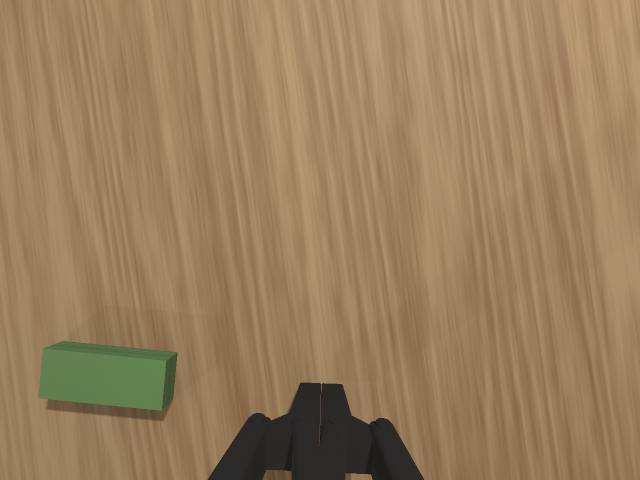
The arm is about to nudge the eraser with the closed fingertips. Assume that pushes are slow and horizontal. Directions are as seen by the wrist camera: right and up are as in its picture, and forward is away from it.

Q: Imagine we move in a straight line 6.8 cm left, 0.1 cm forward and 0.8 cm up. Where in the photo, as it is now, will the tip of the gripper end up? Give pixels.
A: (161, 377)

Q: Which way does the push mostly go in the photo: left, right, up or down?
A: left

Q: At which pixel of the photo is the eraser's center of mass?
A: (110, 374)

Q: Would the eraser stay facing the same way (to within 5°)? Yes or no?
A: Yes
